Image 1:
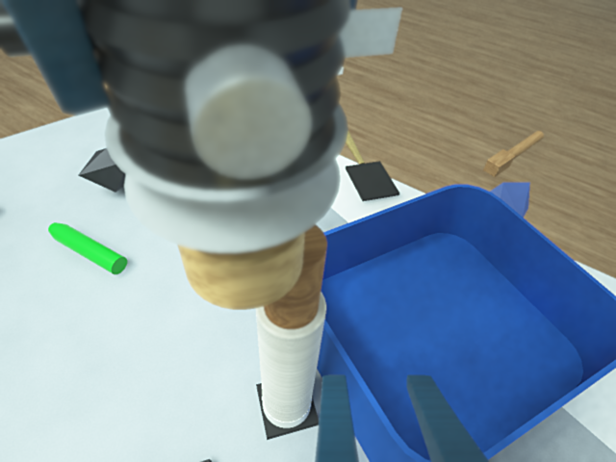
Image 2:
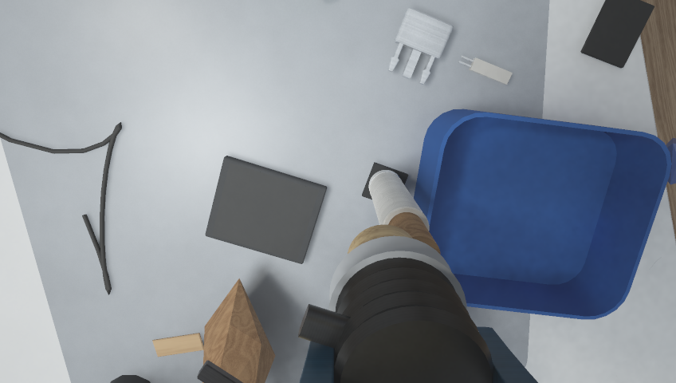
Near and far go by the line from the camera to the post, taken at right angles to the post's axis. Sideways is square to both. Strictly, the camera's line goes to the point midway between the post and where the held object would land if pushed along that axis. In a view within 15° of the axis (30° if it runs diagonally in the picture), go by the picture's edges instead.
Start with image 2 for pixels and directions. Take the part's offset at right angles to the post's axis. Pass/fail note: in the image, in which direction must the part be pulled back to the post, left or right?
Right

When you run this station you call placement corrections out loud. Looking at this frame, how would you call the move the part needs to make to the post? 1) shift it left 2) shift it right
2

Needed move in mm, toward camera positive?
-5.4 mm

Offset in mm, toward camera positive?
5.4 mm

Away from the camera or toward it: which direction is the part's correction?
Away from the camera.
